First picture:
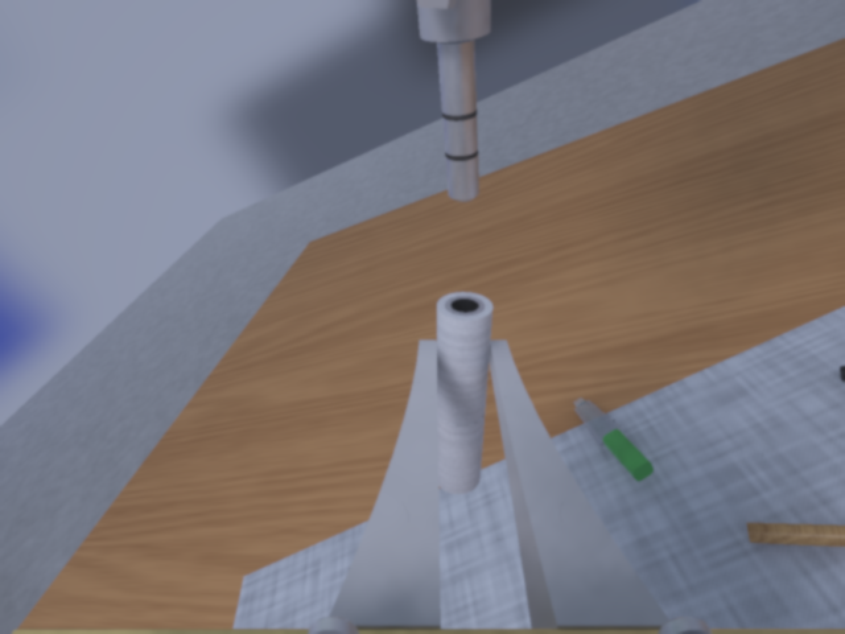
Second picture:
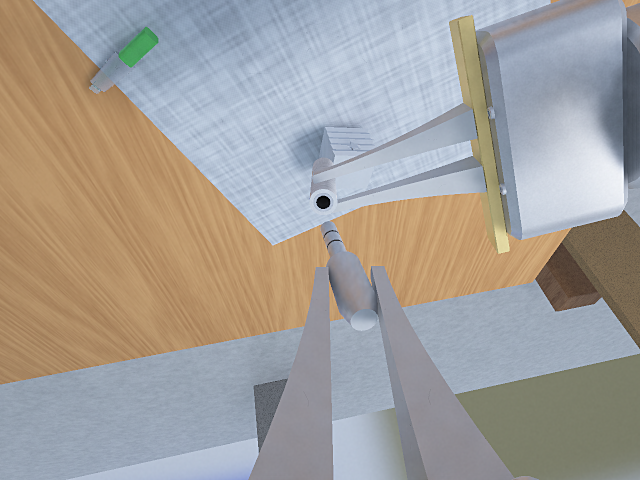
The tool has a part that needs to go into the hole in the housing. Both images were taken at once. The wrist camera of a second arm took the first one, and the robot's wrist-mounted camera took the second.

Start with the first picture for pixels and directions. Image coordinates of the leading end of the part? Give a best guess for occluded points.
(464, 197)
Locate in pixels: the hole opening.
(464, 305)
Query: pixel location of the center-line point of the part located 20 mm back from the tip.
(458, 95)
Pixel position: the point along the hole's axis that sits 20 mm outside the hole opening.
(468, 224)
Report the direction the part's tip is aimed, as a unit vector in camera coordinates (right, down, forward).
[0.09, 0.77, 0.63]
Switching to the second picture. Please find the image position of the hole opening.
(323, 202)
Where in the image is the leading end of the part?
(327, 227)
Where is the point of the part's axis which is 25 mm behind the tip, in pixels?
(340, 258)
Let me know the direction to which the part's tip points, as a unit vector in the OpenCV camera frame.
[-0.17, -0.46, 0.87]
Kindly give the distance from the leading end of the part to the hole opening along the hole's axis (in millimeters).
26.4
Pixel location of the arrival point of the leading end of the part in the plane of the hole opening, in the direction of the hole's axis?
(327, 203)
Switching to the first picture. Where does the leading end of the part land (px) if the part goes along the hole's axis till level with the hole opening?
(459, 308)
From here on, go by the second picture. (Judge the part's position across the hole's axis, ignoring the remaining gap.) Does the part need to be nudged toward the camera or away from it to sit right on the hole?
Toward it
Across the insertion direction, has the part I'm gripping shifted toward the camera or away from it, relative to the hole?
It has shifted away from the camera.
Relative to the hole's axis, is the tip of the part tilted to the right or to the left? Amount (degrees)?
9° left
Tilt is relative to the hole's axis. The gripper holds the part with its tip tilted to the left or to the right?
The tip is tilted to the left.
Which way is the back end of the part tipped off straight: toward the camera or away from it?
The back end is tipped away from the camera.
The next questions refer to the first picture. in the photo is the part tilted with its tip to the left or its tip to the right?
right
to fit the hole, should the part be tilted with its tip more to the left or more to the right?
left
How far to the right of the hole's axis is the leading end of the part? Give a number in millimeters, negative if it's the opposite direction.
-1.1
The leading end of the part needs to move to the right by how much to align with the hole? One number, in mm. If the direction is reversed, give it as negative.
1.1
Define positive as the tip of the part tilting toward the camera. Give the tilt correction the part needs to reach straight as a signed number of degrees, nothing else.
9
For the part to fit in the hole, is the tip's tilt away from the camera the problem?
Yes
